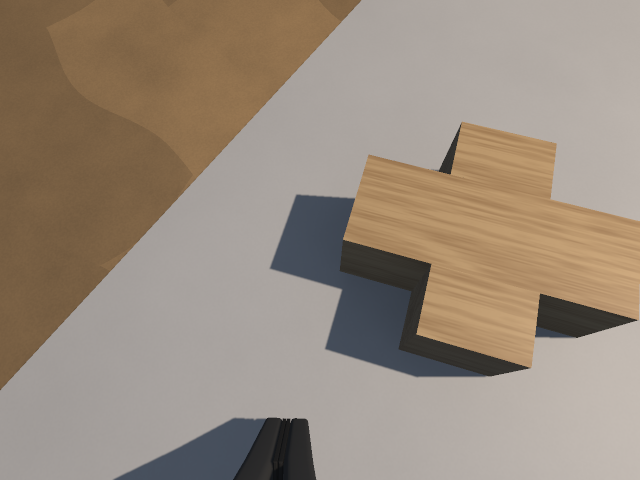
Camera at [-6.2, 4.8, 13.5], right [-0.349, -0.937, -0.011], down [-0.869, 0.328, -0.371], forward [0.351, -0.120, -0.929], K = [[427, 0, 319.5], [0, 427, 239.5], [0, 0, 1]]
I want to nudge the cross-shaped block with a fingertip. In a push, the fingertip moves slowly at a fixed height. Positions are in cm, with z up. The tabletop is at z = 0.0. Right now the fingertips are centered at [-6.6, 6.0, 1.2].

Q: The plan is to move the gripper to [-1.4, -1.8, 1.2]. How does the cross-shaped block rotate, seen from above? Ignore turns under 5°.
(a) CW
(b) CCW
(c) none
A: a
